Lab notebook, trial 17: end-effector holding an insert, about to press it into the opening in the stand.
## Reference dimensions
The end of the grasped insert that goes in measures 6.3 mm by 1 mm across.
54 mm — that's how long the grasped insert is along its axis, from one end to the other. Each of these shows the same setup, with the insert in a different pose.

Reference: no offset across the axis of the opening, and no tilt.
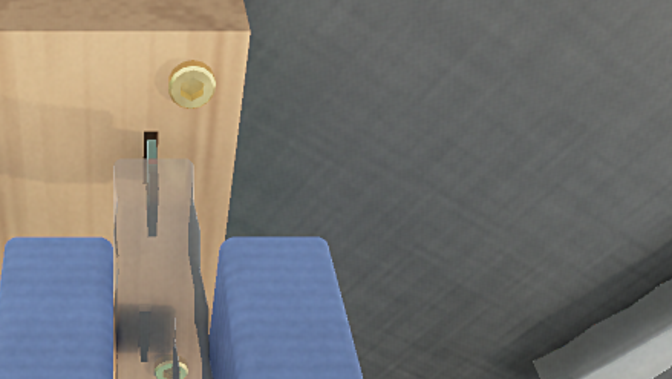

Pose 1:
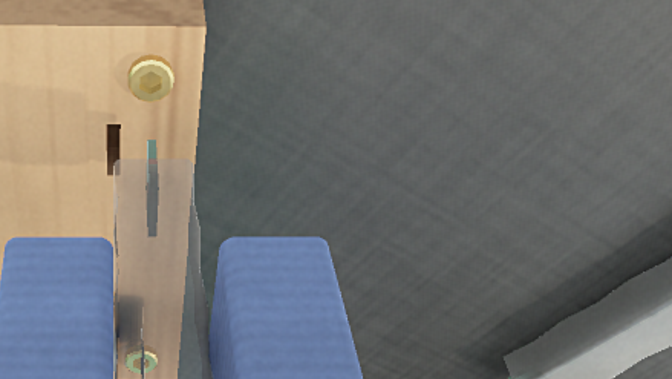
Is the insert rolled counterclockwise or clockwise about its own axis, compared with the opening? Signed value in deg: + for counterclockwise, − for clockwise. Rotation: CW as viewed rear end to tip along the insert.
0

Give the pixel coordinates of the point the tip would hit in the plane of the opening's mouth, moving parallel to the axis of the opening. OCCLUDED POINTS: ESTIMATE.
x=150, y=144

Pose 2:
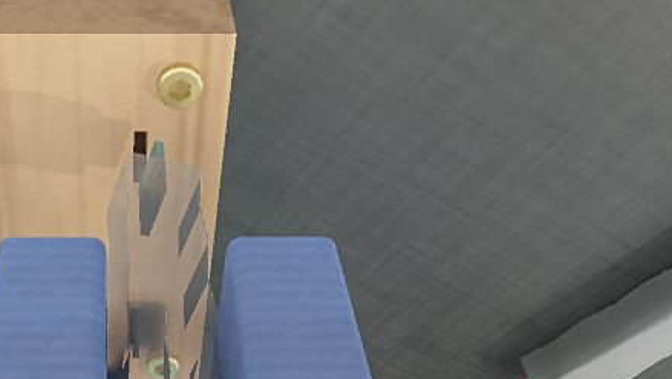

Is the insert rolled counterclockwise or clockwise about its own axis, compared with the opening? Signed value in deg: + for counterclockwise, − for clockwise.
-16

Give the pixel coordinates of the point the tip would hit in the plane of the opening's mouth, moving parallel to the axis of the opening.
x=150, y=149

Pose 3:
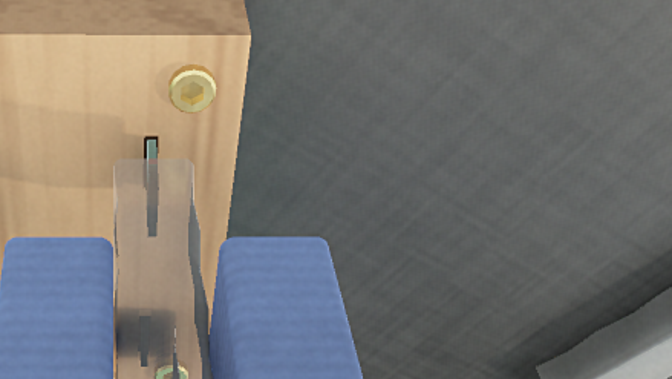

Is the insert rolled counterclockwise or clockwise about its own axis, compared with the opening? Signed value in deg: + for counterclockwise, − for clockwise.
0

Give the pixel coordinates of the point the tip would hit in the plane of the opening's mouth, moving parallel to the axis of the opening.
x=150, y=162

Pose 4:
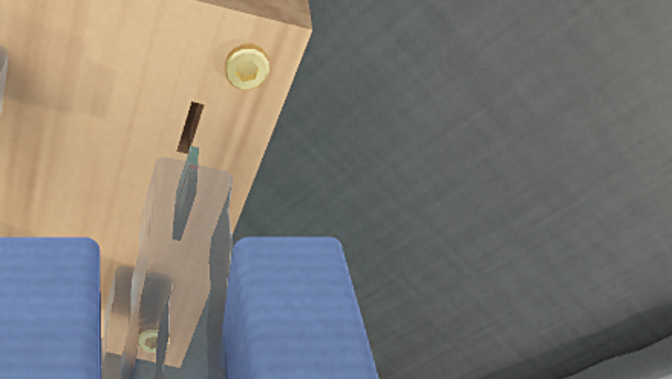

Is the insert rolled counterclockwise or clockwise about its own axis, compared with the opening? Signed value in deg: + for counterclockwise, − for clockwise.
0

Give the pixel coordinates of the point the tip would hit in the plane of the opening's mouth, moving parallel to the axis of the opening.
x=190, y=128

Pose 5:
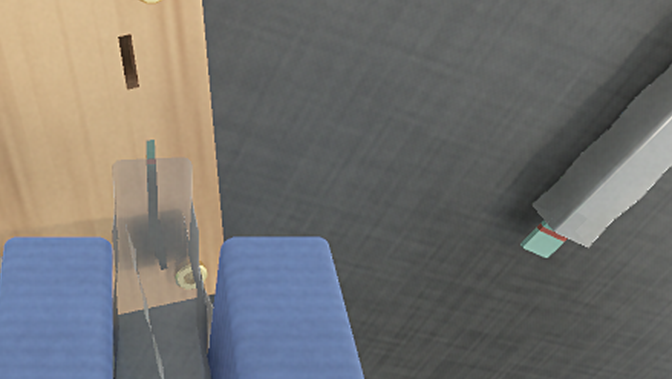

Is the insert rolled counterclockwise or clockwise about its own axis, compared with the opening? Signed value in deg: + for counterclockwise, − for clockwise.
-6

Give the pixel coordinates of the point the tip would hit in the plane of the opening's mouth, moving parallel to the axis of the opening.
x=130, y=95

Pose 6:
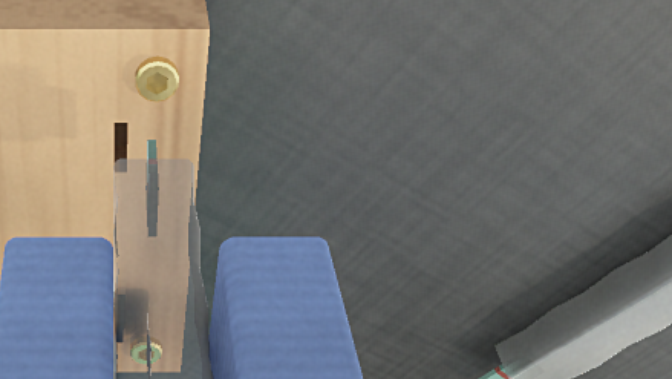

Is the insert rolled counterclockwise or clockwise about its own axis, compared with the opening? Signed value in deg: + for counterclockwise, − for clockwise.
0

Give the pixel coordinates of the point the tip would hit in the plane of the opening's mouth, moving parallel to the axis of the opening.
x=148, y=126

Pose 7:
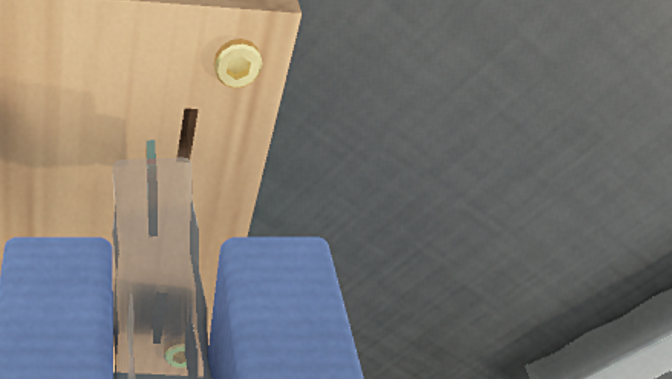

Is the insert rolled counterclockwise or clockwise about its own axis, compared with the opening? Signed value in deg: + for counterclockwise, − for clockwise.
7

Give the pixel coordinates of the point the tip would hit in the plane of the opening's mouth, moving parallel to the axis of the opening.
x=150, y=149
